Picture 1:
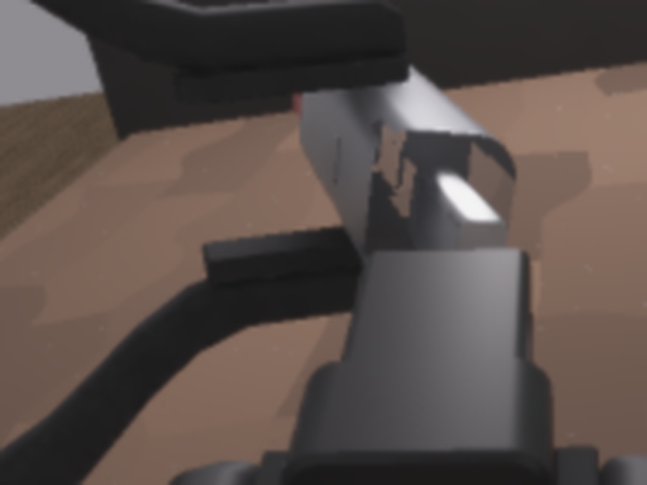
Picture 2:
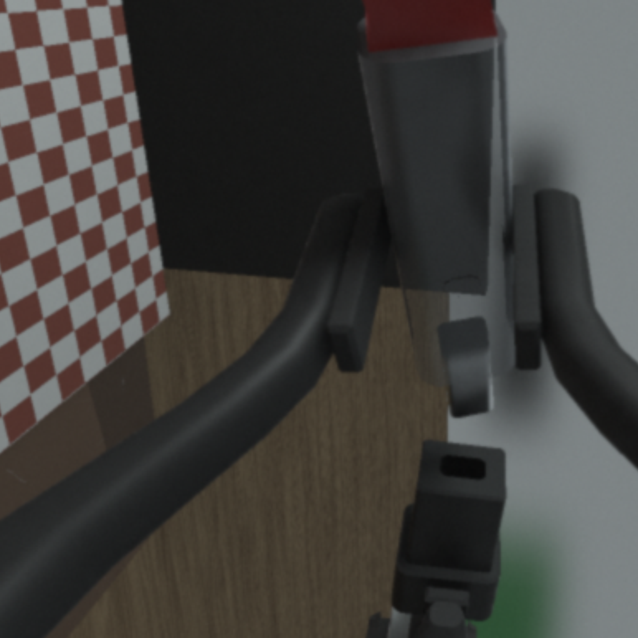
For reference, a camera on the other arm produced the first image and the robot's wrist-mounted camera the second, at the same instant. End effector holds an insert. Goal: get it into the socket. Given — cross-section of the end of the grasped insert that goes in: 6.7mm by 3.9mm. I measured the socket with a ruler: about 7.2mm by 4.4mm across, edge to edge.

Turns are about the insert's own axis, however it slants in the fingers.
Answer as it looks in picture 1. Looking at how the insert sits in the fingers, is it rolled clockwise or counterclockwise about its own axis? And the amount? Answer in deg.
clockwise, 12 degrees
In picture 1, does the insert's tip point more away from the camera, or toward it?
toward
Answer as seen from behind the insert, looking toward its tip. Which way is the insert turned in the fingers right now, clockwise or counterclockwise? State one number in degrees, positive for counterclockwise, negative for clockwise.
12
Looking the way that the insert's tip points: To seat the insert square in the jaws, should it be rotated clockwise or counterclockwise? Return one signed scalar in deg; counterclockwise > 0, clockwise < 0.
-12
